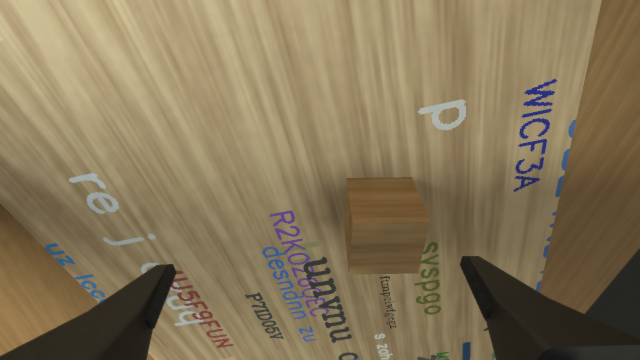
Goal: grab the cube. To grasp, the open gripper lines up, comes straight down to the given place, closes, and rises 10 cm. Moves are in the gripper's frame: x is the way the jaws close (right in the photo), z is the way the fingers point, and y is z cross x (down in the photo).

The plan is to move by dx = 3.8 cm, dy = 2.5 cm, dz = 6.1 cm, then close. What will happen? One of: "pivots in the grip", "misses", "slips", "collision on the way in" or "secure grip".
secure grip

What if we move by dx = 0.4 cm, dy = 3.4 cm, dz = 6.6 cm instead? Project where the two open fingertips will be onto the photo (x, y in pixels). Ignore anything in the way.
[233, 217] and [415, 212]

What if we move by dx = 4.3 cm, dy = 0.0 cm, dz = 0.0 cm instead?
[293, 264] and [576, 256]
